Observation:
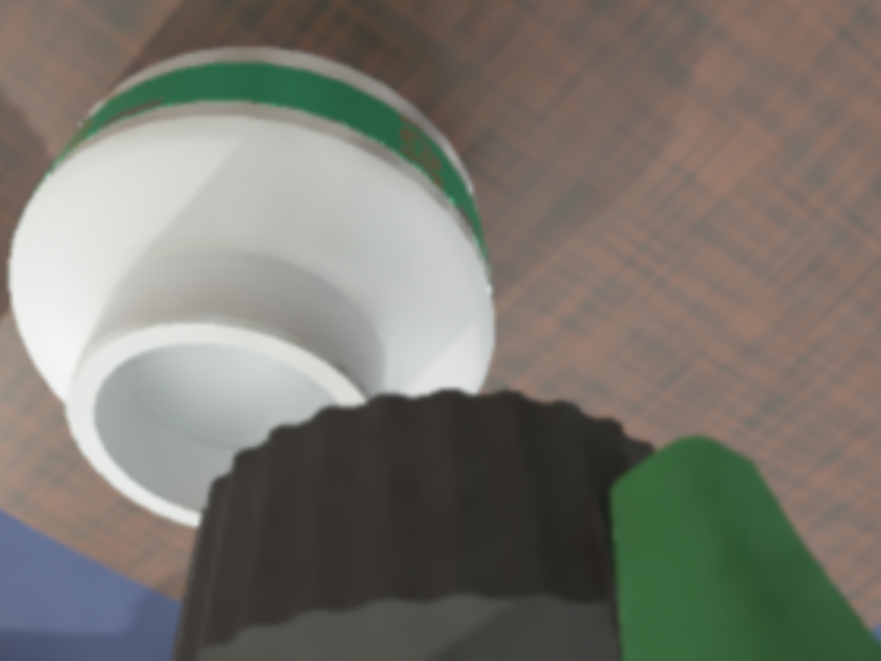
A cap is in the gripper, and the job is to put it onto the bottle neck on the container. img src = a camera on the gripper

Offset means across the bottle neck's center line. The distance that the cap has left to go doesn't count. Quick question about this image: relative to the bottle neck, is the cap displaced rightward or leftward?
It's displaced rightward.
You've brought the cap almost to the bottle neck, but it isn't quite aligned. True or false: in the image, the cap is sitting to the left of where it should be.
False
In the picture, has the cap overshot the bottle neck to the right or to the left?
It has overshot to the right.
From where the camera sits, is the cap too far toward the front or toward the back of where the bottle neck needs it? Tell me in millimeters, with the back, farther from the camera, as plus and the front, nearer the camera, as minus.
-8 mm
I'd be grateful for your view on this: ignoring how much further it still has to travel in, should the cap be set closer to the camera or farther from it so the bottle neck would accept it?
farther
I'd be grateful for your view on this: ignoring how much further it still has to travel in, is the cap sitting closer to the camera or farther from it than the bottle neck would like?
closer
